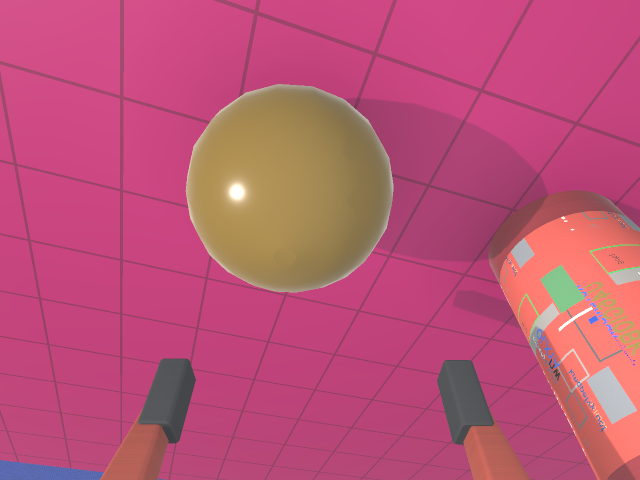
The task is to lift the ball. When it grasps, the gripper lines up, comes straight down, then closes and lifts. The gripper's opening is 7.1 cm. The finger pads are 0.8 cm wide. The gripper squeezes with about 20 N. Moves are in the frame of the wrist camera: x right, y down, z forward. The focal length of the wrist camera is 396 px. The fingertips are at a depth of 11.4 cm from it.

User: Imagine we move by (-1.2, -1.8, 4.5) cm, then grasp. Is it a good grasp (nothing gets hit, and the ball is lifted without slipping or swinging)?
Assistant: No

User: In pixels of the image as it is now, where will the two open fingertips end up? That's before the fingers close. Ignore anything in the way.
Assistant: (199, 288) and (376, 289)
